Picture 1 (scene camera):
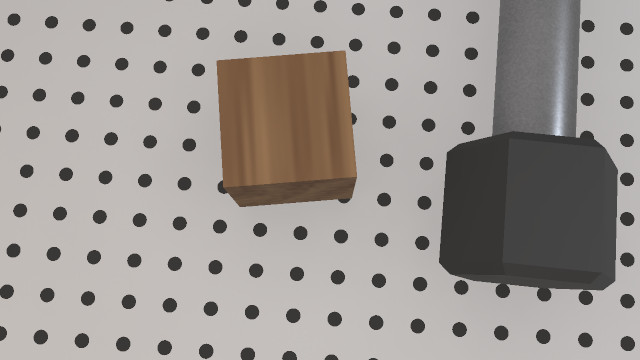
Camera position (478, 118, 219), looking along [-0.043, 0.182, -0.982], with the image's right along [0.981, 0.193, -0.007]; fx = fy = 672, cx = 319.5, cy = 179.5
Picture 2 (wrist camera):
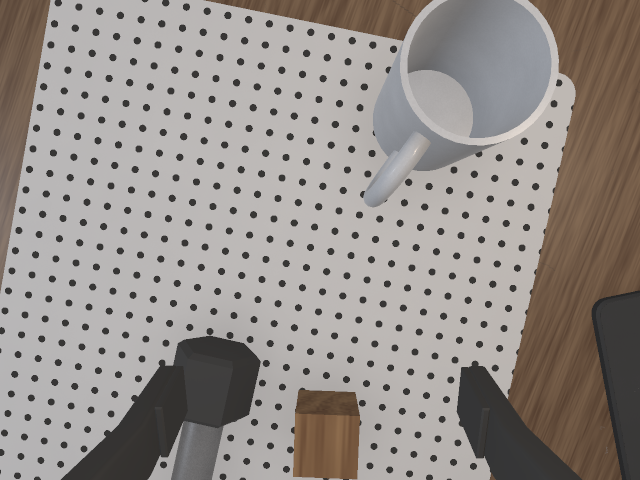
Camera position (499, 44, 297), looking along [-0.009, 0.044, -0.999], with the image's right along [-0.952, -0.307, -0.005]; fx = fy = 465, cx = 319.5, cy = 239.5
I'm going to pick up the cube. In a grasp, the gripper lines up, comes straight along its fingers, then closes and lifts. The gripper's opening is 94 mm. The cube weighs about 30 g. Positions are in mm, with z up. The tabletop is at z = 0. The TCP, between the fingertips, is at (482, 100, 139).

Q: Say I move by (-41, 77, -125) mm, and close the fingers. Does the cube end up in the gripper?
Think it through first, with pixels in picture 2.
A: Open fingertips: (271, 451) and (422, 451)
Their height above the table: 14 mm
Way in: clear.
The fingers overlap it by 24 mm from their tips.
Width at the pads: 37 mm
Once gripped, the pads press on it head-on.
Weight: about 30 g
Center of mass: (326, 431)
The pads can hold that.
Answer: Yes.

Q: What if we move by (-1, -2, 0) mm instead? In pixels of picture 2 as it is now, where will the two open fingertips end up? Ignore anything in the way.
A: (189, 382) and (462, 383)

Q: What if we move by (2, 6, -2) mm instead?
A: (178, 400) and (447, 401)

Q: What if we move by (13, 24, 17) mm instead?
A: (106, 466) and (409, 468)

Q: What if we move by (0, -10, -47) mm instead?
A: (223, 329) and (434, 330)
